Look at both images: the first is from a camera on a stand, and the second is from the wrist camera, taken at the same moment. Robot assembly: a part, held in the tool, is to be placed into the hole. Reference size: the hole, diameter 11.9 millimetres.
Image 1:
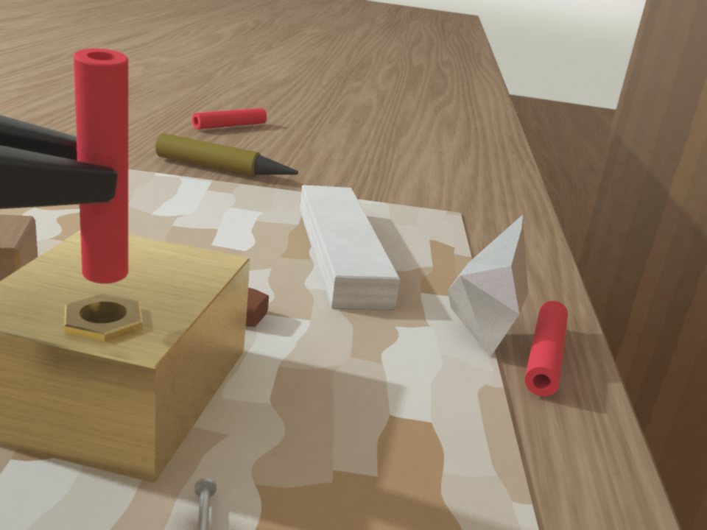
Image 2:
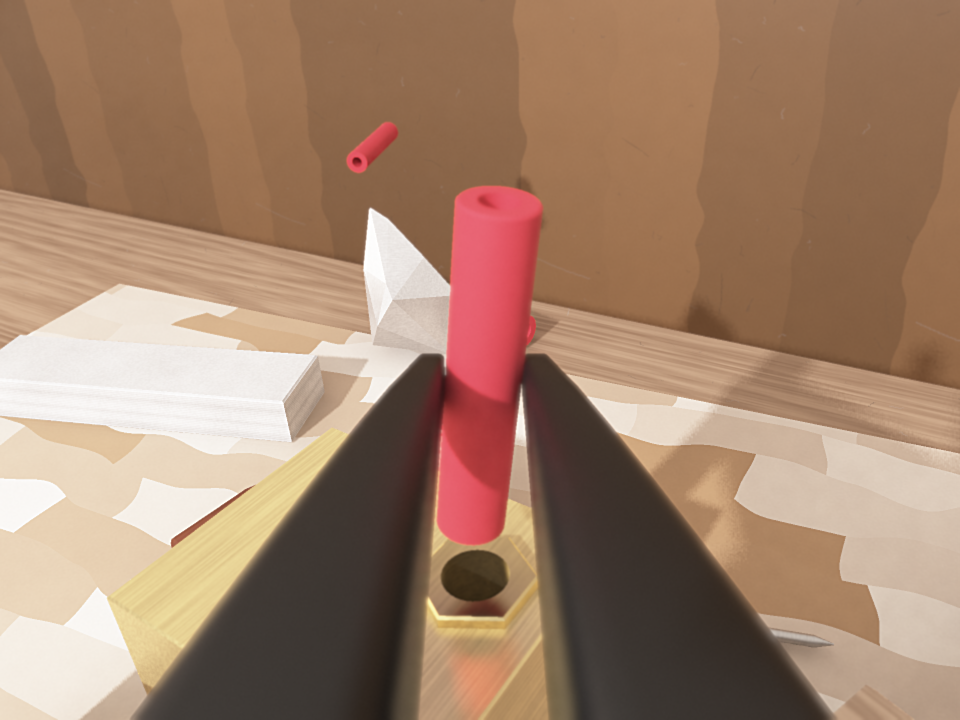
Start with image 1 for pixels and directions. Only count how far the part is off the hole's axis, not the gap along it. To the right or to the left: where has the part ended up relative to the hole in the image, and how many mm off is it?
To the right, 0.7 mm
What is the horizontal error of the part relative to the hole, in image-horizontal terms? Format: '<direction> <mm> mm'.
right 0.7 mm
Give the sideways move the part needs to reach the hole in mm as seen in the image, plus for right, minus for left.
-0.7 mm
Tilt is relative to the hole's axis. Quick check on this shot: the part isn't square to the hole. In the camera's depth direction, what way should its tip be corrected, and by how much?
Toward the camera, 7°
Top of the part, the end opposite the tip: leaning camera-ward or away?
Camera-ward
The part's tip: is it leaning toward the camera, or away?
away
